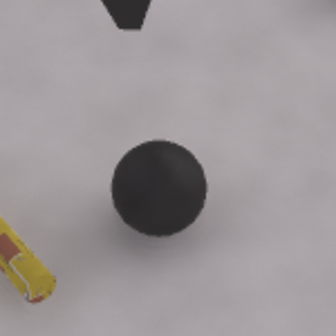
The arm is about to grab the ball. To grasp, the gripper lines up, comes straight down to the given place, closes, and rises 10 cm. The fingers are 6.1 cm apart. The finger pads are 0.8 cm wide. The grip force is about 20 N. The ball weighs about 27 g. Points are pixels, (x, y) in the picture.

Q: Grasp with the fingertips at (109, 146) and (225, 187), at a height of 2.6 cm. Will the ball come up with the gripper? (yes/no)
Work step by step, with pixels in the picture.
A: Way in: clear.
The fingers overlap it by 1.7 cm from their tips.
Width at the pads: 3.9 cm
Once gripped, the pads press on it about 20° from head-on.
Weight: about 27 g
Center of mass: (159, 188), 1.1 cm horizontally from the middle of where it's gripped
The pads can hold that.
Answer: yes
